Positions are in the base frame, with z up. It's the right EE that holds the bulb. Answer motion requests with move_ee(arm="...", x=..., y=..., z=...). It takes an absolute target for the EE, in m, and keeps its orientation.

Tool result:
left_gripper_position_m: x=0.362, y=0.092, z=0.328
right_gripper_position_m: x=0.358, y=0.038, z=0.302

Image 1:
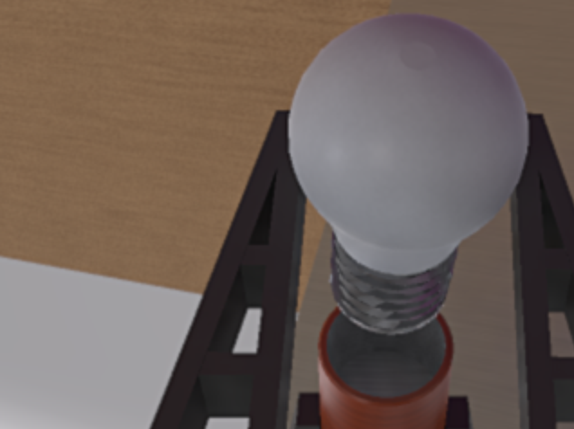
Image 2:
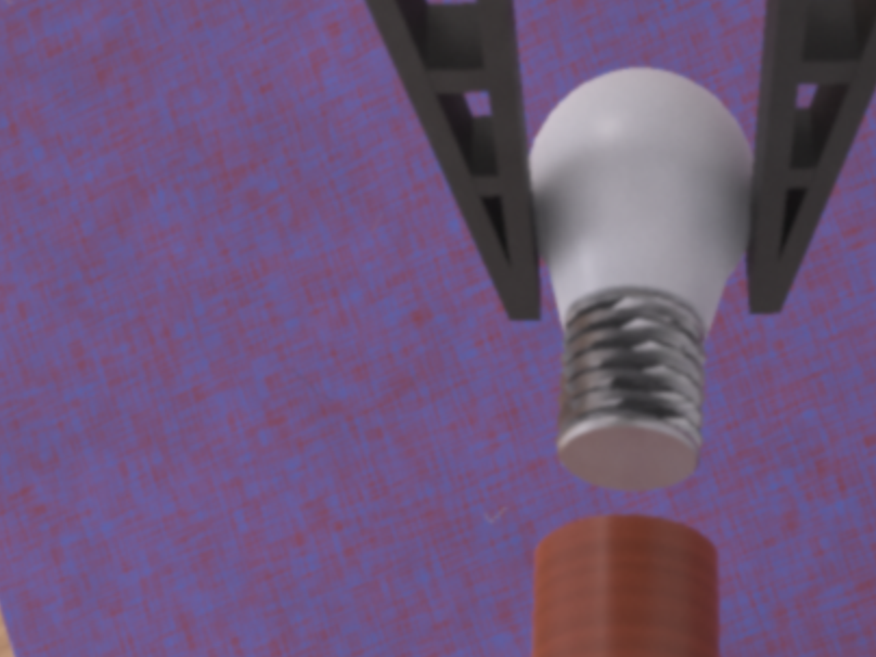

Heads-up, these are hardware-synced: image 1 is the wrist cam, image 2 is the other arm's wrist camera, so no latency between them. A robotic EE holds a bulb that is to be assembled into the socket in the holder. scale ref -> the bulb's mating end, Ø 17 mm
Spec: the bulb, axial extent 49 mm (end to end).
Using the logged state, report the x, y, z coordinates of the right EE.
x=0.358, y=0.038, z=0.302

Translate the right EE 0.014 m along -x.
move_ee(arm="right", x=0.344, y=0.038, z=0.302)
